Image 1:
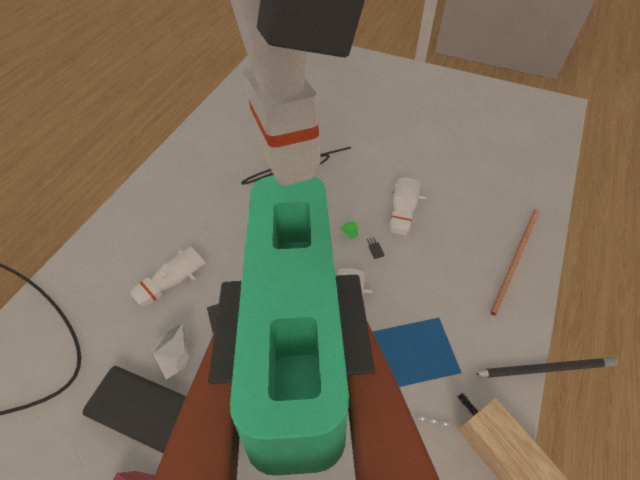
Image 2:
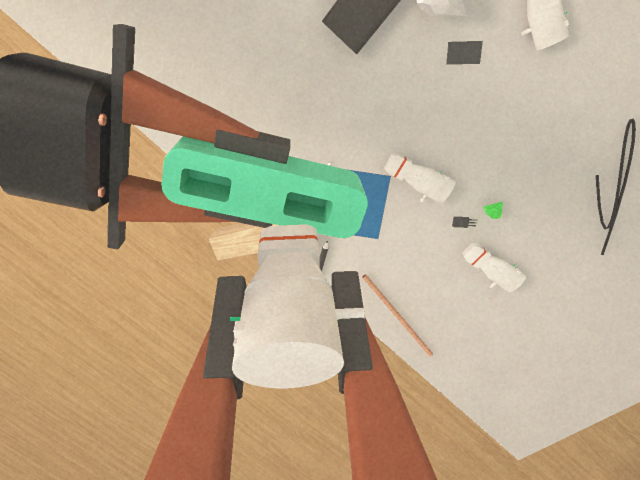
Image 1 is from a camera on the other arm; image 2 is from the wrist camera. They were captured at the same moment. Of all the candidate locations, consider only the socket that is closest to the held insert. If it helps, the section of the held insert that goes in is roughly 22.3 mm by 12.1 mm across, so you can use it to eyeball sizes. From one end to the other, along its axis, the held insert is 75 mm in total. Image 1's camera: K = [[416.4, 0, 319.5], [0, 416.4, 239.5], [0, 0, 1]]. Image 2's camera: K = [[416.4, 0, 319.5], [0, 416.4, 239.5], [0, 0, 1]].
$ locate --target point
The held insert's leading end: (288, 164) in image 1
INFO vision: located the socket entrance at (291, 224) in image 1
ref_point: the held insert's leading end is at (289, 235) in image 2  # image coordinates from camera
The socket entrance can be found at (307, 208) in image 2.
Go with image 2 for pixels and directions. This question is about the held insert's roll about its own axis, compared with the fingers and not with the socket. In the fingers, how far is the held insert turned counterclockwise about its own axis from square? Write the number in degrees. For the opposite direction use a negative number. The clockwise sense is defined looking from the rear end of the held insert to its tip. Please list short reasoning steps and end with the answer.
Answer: Across its tip, its midline runs from (268, 236) to (309, 234)
Square in the fingers, that would run from (268, 236) to (309, 234)
So it's rolled about 0°
Answer: 0
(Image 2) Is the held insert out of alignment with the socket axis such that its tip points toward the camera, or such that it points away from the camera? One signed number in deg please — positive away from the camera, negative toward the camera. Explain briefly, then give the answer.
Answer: If it were straight, the held insert would be seen about 29° from end-on
It's seen about 26° from end-on
Its rear end leans 29 - 26 = 3° toward the camera, so its tip points away from the camera
Answer: 3
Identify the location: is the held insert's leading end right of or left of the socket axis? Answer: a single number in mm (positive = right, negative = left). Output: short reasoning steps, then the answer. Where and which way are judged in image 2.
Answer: Tip at (289, 235), socket at (307, 208)
Gap along the axis ≈ 29.3 mm
Pushed straight in, it lands at (290, 205)
Its miss has a component of 17.8 px left
Scale that way ≈ 2.1 px/mm
Offset = 17.8 / 2.1 = 8.5 mm
Answer: -8.5
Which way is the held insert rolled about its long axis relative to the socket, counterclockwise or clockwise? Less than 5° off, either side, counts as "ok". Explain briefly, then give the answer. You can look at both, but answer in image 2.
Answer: Across its tip, its midline runs from (268, 236) to (309, 234)
Matched to the socket, that would run from (268, 231) to (309, 239)
So it's rolled about 16° counterclockwise
Answer: counterclockwise
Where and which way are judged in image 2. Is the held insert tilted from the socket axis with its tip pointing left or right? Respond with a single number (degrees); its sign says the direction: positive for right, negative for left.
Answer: -1
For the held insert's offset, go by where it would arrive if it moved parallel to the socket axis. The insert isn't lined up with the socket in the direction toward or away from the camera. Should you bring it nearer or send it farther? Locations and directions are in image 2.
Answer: Farther
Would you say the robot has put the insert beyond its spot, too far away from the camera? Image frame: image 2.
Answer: No
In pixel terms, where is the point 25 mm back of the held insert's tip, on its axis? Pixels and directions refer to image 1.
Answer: (276, 70)
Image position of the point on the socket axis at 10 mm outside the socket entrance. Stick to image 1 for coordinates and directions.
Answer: (289, 200)
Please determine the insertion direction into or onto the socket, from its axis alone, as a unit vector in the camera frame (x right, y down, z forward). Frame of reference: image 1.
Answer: [0.01, 0.71, 0.70]
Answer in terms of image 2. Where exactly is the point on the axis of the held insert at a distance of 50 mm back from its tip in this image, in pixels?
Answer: (288, 307)
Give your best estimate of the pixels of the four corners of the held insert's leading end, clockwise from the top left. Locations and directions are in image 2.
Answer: (267, 226), (309, 224), (310, 244), (269, 246)
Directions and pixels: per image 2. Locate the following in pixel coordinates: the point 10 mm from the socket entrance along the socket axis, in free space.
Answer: (308, 217)
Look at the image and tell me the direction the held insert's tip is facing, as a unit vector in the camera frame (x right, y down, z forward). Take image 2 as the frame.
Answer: [-0.06, -0.45, 0.89]
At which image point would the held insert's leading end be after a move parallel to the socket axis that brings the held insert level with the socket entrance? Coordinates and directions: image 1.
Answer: (294, 242)
